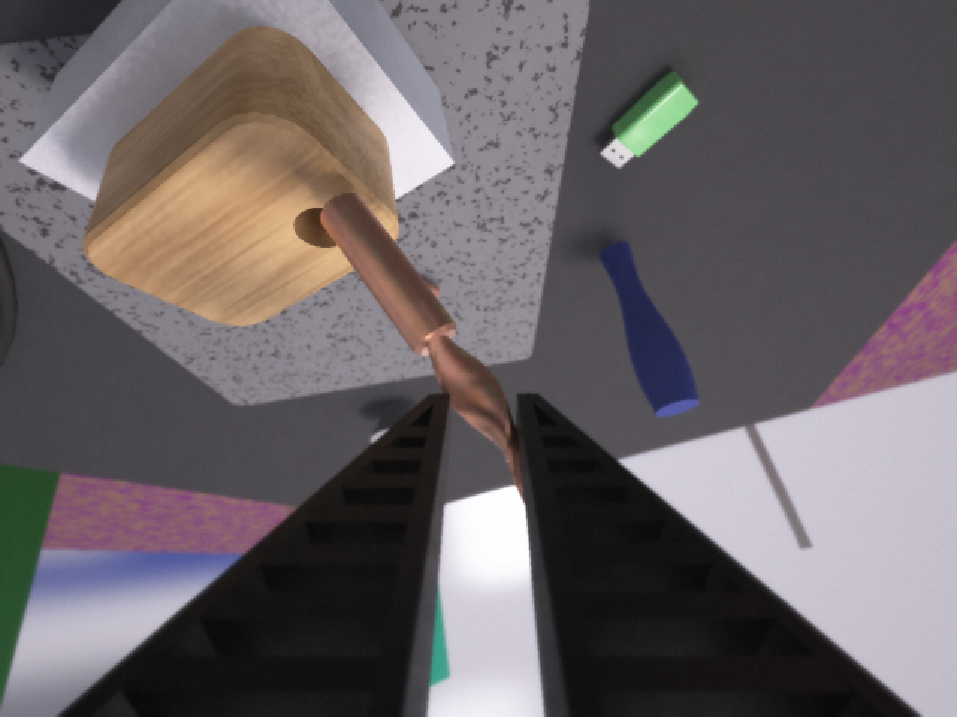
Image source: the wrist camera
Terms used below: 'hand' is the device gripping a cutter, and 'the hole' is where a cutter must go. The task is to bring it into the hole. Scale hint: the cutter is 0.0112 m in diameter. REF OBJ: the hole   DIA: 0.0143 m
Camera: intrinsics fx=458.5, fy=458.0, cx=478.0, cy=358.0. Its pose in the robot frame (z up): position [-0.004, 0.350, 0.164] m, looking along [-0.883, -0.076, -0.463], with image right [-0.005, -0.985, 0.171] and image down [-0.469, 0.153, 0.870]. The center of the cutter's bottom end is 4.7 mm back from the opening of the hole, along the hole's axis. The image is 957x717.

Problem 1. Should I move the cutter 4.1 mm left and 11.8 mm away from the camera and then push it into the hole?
No. Tilt the cutter's rear end 29° left and 6° towards the camera, pivoting on its leading end. Then make that move, and slide it straight in.
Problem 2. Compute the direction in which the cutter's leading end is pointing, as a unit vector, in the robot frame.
[0.21, 0.44, -0.87]
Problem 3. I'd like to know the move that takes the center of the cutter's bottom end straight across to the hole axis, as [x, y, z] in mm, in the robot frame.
[-10.4, 6.9, 0.0]
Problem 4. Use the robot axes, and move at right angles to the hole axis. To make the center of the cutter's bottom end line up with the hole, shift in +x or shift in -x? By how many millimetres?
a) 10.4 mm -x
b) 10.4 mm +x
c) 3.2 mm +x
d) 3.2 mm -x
a
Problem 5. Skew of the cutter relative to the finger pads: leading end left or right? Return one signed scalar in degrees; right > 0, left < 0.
-36
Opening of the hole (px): [323, 228]
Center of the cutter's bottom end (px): [339, 207]
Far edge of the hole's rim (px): [324, 247]
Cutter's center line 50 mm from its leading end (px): [463, 377]
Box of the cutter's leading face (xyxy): [322, 192, 356, 221]
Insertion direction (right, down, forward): [-0.17, -0.87, 0.46]
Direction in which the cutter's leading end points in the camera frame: [-0.59, -0.79, 0.19]
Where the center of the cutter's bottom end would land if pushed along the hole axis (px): [339, 193]
